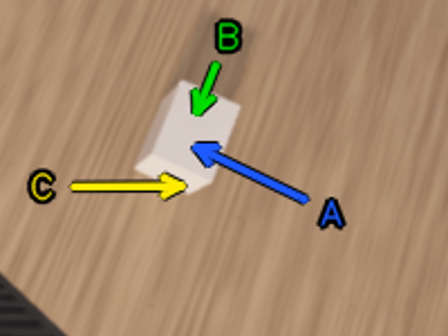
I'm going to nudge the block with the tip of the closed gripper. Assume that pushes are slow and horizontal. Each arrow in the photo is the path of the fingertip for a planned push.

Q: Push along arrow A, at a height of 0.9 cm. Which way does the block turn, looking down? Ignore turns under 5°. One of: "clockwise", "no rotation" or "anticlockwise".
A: no rotation
